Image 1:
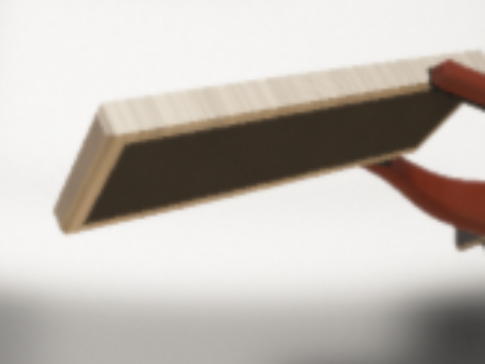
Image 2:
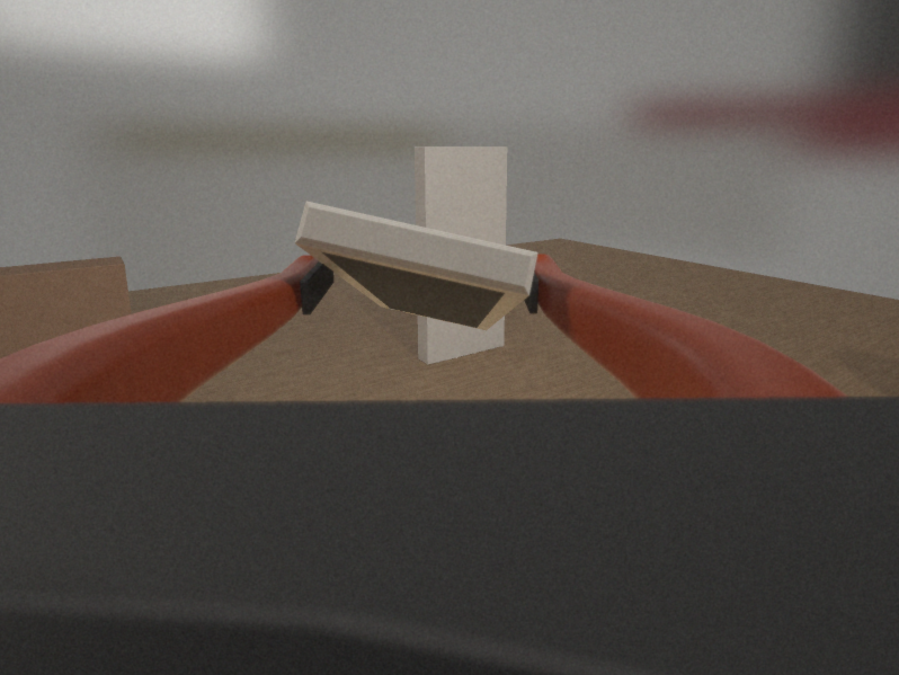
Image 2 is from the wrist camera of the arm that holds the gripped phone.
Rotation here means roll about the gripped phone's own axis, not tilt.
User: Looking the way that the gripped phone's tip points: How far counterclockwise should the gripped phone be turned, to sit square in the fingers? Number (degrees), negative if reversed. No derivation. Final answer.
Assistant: 13

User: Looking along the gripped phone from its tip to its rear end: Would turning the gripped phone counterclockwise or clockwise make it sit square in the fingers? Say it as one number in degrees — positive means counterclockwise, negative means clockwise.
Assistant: -13

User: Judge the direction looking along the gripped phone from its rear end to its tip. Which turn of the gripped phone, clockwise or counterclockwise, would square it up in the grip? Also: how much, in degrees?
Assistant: counterclockwise, 13°
